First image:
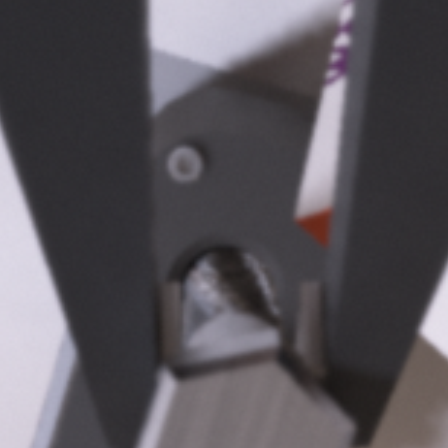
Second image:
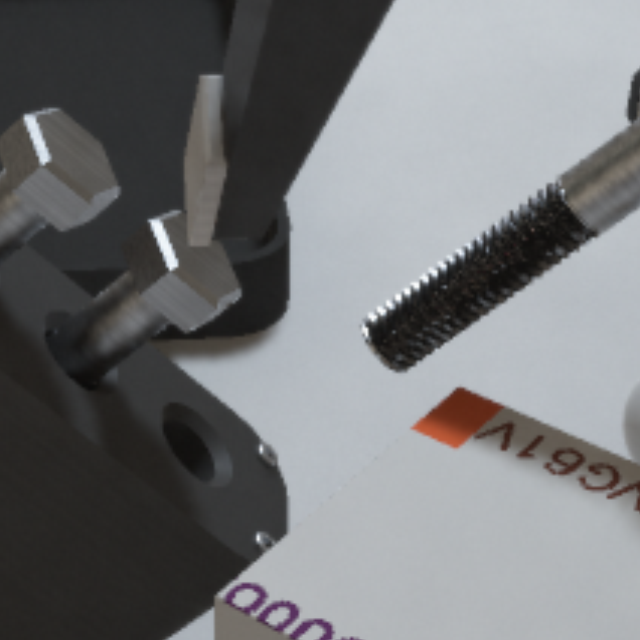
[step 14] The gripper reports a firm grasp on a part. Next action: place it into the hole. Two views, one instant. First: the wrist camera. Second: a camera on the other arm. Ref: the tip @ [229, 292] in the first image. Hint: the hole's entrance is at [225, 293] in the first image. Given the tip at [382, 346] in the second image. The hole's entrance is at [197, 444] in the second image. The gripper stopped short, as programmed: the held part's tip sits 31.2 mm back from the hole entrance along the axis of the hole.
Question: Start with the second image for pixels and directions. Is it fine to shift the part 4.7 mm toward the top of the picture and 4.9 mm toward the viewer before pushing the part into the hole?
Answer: Yes. It's already straight, so go ahead.
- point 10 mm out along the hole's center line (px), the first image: [226, 310]
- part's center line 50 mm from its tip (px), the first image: [239, 403]
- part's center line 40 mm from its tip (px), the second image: [609, 184]
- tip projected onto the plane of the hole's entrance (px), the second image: [228, 460]
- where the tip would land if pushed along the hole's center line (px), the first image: [224, 239]

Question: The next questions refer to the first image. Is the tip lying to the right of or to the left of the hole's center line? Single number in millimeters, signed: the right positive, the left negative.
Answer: -0.1
